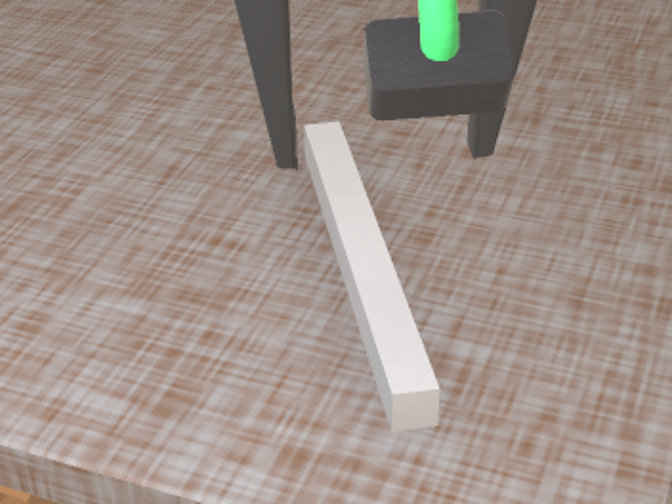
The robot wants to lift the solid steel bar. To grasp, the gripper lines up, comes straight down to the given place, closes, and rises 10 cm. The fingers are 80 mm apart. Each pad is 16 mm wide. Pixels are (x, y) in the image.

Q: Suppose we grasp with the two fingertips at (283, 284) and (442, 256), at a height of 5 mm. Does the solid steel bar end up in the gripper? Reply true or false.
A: true
